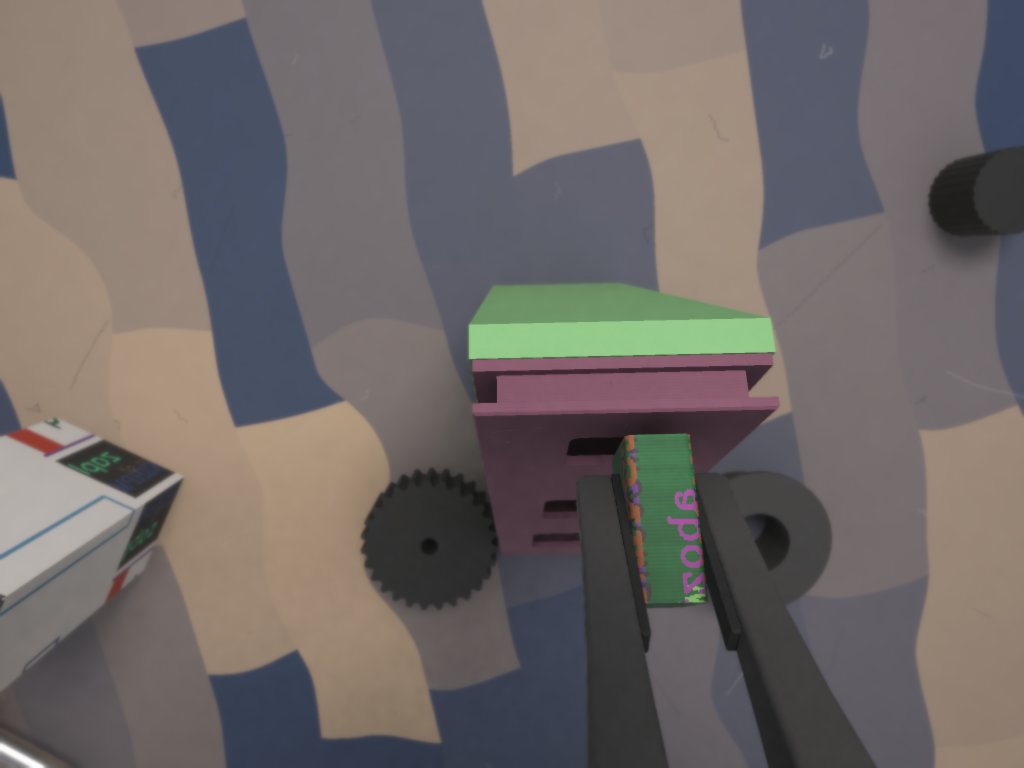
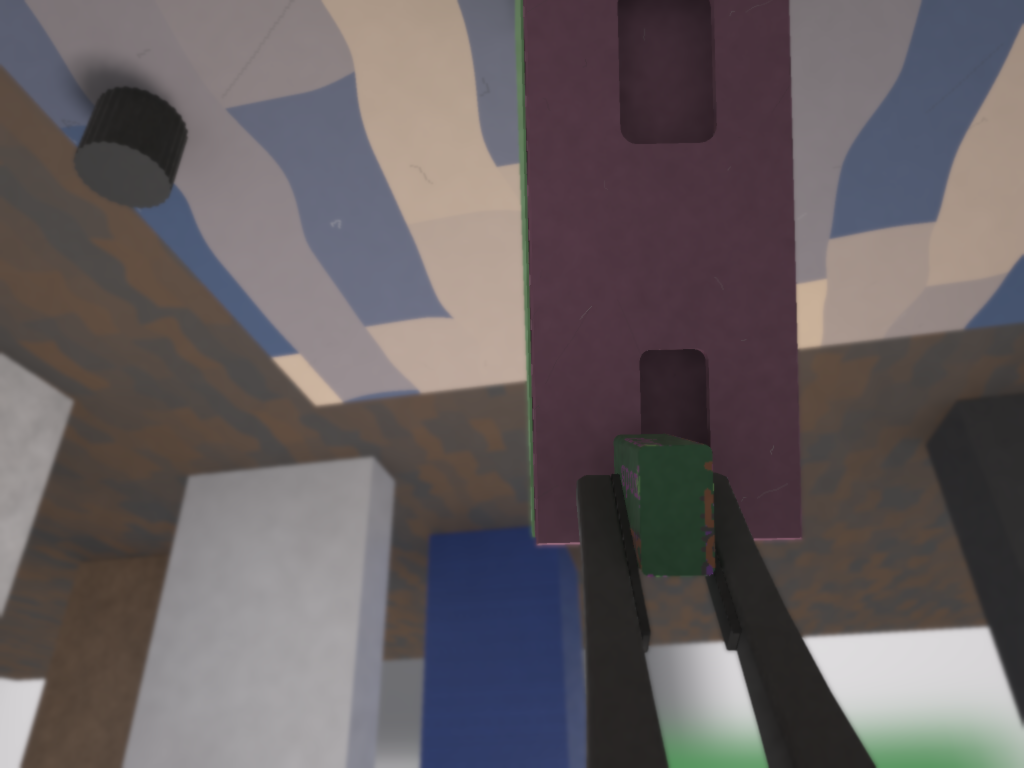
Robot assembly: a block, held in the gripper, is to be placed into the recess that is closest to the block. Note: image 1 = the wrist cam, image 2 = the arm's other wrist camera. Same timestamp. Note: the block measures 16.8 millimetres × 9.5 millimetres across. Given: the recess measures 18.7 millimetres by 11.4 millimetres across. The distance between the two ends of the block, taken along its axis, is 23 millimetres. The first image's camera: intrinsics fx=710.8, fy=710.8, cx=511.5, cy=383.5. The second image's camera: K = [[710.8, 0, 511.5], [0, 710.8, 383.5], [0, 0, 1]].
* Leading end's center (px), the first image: (648, 448)
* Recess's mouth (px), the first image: (599, 452)
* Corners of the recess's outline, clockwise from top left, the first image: (570, 438), (641, 436), (625, 464), (563, 465)
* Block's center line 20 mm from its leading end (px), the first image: (660, 583)
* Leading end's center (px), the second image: (644, 486)
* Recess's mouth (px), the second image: (675, 405)
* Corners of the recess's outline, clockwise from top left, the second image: (639, 349), (708, 348), (710, 461), (641, 463)
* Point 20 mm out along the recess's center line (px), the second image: (708, 409)
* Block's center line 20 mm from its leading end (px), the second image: (671, 506)
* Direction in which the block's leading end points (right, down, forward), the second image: [0.01, 0.01, 1.00]
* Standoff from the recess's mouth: 2.9 mm
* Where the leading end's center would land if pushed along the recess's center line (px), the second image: (640, 484)
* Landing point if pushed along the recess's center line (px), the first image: (646, 430)
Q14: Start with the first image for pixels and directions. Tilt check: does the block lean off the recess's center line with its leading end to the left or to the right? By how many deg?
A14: 0°
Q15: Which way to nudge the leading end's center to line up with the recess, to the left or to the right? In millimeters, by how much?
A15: Left, 7.8 mm
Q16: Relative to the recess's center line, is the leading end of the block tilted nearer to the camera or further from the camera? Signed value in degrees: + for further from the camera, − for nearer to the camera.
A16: 0
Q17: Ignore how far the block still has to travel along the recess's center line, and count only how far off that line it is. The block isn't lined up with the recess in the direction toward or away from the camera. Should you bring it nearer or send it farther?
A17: Farther
